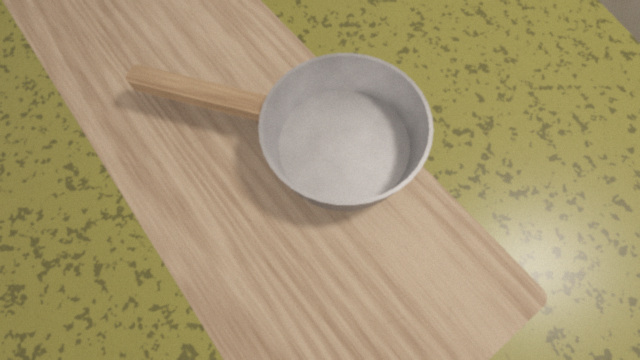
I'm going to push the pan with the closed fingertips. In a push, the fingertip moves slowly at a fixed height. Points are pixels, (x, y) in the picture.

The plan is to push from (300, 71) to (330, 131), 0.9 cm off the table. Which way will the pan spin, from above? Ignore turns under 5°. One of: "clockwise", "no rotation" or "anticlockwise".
no rotation
